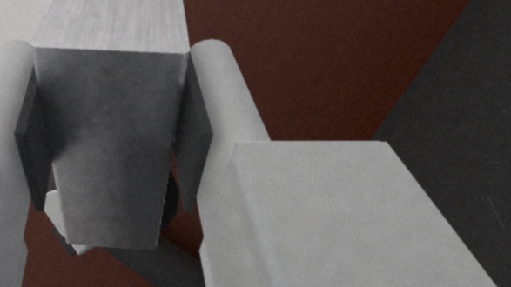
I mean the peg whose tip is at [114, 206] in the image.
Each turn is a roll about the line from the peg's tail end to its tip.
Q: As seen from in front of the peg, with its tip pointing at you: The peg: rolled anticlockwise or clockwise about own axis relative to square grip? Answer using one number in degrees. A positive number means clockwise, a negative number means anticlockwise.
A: -4
